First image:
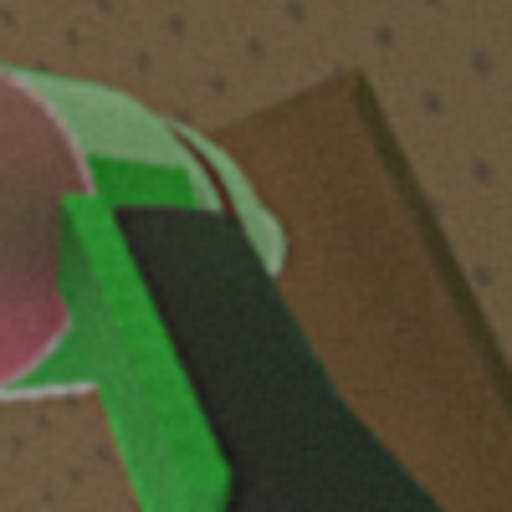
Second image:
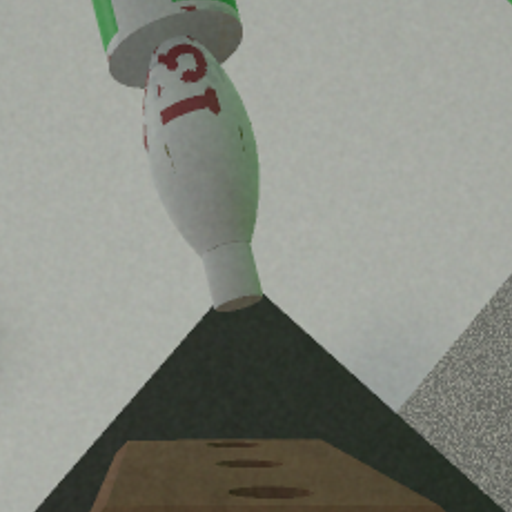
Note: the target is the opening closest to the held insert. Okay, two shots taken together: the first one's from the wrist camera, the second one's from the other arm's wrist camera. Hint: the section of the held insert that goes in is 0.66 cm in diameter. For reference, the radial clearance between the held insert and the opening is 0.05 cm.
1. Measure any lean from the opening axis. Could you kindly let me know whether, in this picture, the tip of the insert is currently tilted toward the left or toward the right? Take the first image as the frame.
The tip is tilted toward the right.

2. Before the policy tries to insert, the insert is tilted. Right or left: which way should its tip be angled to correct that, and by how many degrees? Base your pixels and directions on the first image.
Left, 17 degrees

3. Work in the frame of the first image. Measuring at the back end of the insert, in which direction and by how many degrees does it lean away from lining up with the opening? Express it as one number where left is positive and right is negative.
+17°

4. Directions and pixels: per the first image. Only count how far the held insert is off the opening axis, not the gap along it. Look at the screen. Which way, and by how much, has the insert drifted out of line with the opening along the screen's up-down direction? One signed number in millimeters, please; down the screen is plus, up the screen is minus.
-1.4 mm

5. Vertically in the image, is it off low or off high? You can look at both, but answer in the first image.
High

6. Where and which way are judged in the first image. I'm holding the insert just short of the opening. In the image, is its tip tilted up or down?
Down

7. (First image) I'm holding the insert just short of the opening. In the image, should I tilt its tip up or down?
Up
